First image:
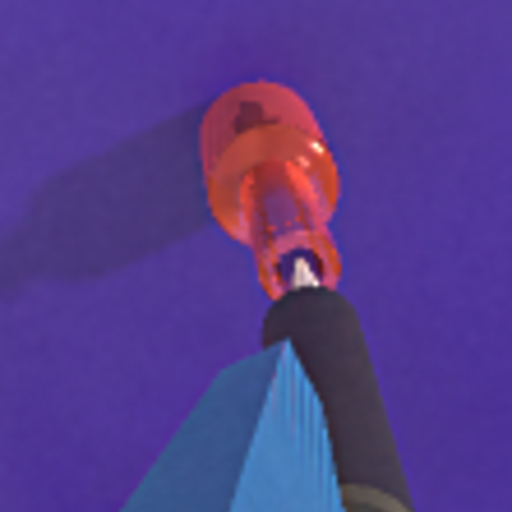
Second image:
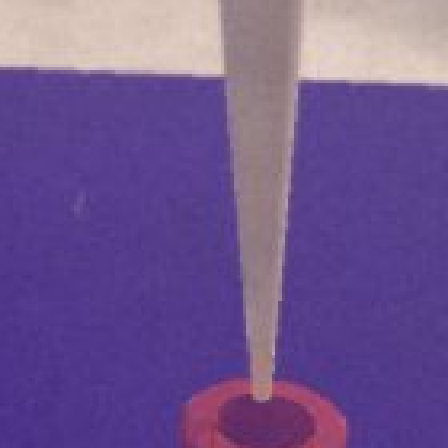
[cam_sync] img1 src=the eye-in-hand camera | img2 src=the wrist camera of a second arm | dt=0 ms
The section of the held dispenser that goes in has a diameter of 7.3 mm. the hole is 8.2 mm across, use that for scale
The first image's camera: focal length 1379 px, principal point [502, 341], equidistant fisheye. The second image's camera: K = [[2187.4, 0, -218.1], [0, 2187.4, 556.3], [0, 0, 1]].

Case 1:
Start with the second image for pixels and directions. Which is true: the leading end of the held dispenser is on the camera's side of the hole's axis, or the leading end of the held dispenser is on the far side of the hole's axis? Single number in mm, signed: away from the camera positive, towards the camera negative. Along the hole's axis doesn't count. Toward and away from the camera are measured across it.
2
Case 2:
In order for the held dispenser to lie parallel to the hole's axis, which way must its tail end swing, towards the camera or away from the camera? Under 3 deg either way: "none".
Towards
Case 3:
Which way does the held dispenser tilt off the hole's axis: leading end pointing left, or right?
Right
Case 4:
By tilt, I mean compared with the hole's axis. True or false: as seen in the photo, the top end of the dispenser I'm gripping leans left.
True
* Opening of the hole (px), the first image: [300, 271]
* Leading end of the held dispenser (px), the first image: [300, 263]
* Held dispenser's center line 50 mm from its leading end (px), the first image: [314, 352]
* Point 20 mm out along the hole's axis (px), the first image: [315, 318]
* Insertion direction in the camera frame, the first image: [-0.25, -0.40, 0.88]
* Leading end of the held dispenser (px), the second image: [261, 397]
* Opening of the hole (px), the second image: [264, 422]
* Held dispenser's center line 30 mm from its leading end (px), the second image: [261, 48]
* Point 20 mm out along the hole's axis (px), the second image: [294, 212]
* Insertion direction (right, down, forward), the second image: [0.03, 0.77, 0.64]
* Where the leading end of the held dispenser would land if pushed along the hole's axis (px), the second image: [259, 409]
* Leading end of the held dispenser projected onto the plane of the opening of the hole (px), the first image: [299, 260]
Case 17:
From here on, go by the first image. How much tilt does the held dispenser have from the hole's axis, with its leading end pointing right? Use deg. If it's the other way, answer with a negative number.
2
